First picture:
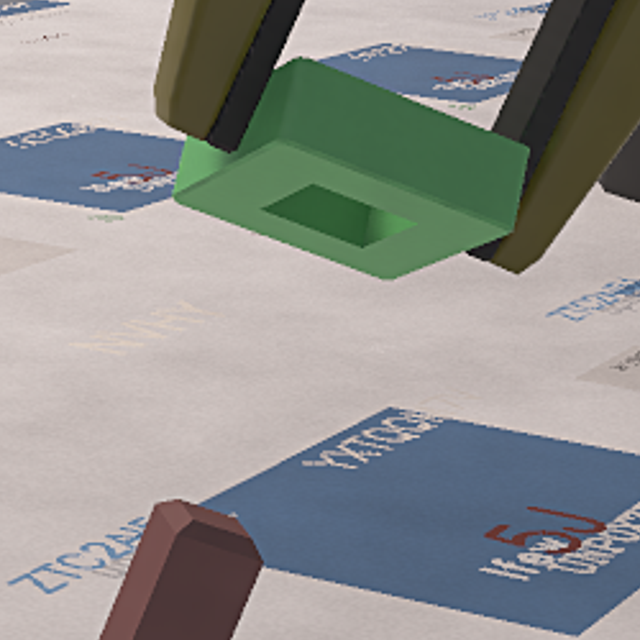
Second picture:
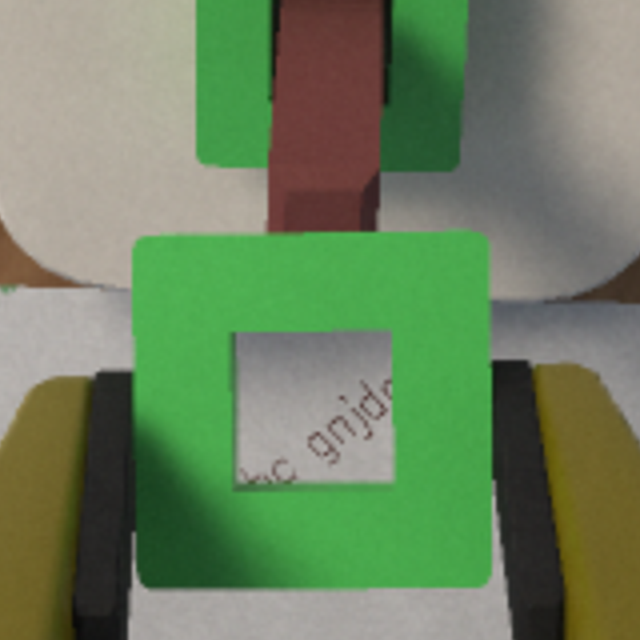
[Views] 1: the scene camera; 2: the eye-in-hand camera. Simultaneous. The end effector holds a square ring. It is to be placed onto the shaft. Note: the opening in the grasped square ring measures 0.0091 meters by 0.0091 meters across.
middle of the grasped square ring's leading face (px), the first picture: (338, 216)
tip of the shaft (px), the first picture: (214, 518)
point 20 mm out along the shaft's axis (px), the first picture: (314, 280)
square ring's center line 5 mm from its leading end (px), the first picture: (351, 156)
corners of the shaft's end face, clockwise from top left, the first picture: (178, 498), (236, 517), (252, 538), (193, 519)
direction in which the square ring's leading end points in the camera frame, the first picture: [-0.21, 0.94, -0.26]
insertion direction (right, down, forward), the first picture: [-0.39, 0.91, 0.17]
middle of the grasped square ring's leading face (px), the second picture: (315, 404)
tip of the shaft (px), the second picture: (322, 224)
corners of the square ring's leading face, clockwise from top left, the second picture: (141, 235), (486, 230), (488, 574), (146, 575)
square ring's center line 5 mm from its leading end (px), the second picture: (312, 410)
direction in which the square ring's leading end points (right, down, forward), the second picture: [0.07, -0.07, 0.99]
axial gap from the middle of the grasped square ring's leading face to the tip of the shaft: 25 mm
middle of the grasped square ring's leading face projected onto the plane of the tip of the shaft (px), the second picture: (323, 212)
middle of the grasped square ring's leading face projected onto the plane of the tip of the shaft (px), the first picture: (213, 515)

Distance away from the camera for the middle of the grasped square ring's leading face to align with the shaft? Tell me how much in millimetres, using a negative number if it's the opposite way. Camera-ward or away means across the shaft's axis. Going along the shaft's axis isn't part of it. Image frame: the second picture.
1

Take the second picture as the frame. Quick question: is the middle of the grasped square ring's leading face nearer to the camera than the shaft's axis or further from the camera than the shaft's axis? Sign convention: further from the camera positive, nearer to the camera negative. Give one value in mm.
-1

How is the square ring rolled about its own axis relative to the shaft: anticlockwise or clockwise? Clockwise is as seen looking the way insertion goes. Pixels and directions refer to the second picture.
anticlockwise

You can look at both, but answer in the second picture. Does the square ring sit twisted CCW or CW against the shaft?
It sits twisted 2° CCW.

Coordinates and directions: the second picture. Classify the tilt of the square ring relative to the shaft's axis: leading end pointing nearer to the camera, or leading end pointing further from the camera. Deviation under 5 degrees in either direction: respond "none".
further

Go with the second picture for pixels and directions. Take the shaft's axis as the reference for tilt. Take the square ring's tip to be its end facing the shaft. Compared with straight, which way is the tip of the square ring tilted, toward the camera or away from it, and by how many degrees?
Away from the camera, 27°

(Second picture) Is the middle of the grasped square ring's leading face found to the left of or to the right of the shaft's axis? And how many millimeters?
0 mm

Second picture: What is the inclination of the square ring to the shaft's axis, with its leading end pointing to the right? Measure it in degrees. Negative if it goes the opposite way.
1

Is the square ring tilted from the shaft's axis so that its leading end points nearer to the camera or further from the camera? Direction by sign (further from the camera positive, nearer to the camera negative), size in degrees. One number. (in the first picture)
-25

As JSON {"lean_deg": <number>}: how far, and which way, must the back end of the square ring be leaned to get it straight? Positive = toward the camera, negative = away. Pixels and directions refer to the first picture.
{"lean_deg": 25}
